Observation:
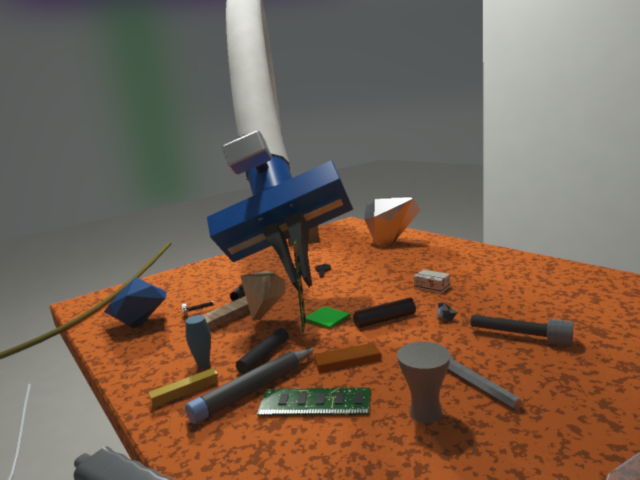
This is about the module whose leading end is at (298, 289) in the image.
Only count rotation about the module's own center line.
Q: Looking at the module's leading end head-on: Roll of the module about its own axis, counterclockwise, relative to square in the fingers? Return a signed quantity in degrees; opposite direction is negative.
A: -19
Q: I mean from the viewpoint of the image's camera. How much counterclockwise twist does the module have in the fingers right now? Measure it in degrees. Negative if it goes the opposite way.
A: -19
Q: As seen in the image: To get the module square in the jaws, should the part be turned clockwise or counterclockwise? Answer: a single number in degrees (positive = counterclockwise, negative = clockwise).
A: 19
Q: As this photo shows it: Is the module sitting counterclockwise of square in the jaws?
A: No
